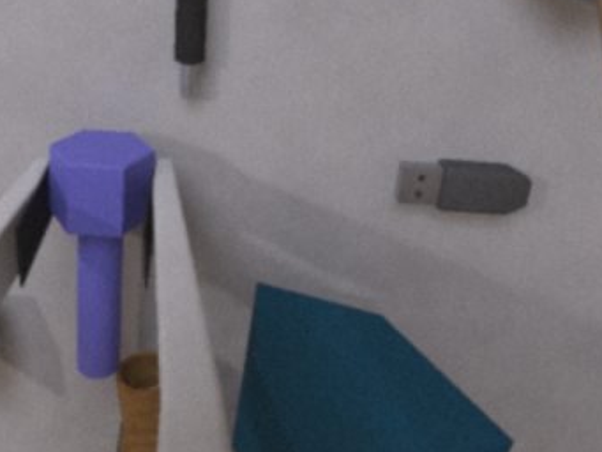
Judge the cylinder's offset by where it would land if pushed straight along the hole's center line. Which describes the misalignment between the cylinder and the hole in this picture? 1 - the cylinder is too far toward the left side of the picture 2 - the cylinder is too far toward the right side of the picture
1
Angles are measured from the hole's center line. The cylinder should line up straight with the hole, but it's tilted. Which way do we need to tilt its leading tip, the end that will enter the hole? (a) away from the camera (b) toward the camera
b
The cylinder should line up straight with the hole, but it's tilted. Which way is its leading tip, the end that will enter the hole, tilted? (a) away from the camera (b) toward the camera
a
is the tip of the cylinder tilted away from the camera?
yes
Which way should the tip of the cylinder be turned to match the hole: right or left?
Right
